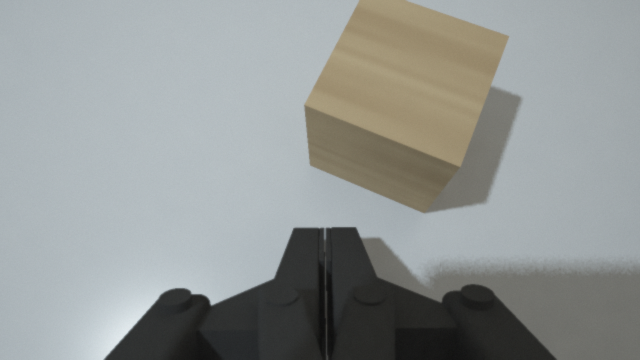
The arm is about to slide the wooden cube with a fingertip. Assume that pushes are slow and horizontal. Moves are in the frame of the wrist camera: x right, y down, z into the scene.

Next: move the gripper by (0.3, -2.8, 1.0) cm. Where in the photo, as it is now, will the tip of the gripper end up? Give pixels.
(339, 146)

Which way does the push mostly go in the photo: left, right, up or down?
up

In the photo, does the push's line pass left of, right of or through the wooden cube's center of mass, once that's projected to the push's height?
Left of it

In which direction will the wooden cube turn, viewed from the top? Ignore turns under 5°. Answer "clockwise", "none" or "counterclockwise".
clockwise

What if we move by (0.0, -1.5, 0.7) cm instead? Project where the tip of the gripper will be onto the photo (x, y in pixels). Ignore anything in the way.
(325, 204)
